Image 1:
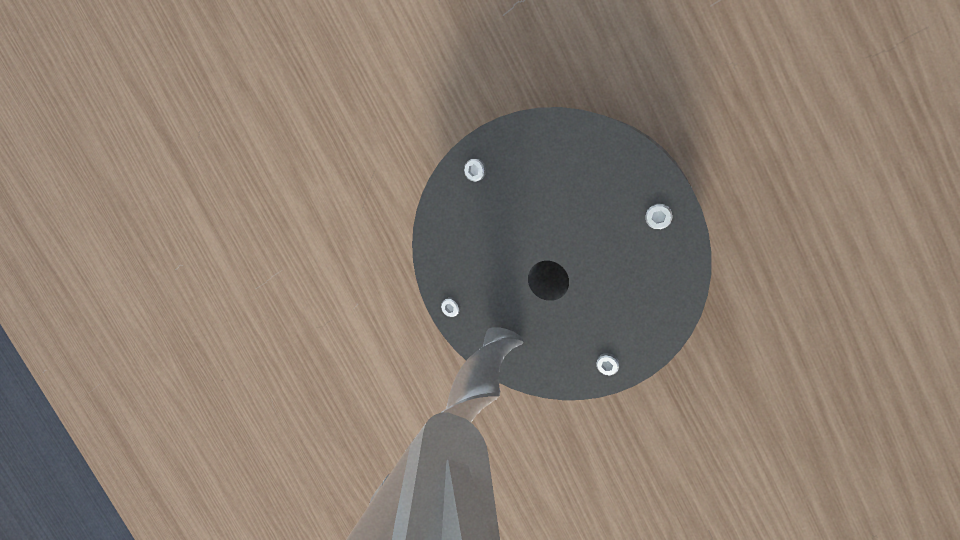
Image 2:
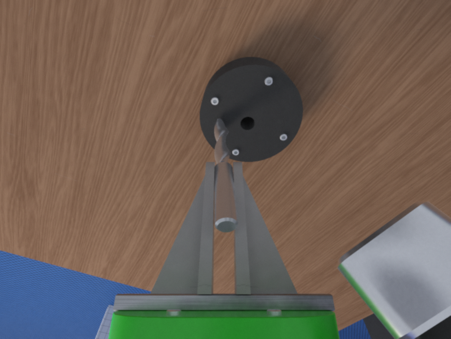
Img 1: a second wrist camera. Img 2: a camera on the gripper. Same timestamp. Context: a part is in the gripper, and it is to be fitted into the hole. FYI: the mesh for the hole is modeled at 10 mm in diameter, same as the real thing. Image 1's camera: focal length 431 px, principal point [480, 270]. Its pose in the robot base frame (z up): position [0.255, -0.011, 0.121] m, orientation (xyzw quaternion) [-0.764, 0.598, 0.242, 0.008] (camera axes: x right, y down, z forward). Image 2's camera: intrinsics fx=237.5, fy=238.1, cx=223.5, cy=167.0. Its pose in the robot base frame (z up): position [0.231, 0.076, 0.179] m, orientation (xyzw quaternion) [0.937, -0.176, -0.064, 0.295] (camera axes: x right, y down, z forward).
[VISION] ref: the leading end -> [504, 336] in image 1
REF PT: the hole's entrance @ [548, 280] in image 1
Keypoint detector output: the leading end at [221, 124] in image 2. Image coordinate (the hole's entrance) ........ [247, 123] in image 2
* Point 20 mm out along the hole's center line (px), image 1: [523, 311]
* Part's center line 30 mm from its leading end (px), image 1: [467, 403]
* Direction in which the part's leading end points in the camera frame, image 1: [0.29, -0.28, 0.91]
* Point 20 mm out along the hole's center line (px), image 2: [249, 136]
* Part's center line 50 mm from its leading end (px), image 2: [223, 171]
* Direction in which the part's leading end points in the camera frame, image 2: [-0.04, -0.64, 0.77]
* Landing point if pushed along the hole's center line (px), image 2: [221, 123]
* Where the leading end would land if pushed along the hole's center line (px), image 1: [507, 333]

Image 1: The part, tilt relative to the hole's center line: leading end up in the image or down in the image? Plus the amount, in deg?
0 degrees

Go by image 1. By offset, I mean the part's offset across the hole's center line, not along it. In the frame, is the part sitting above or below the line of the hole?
Below

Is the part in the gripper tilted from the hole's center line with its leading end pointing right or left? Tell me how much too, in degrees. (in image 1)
Left, 6 degrees

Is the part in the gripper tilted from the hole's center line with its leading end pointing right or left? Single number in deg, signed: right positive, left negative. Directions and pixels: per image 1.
-6

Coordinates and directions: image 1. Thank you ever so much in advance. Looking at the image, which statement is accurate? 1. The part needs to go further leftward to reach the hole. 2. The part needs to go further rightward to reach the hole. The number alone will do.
2

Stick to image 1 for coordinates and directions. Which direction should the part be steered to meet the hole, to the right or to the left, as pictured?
It should be steered to the right.
